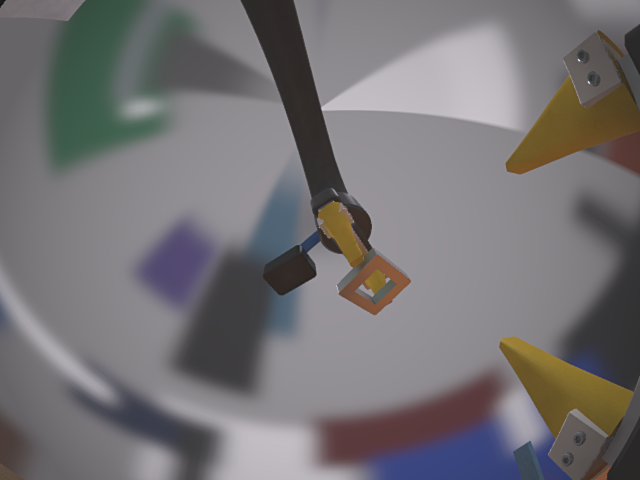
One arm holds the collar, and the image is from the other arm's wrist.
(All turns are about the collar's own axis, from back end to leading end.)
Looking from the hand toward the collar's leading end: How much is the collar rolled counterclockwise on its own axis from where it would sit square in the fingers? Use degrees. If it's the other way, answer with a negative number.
-16.5
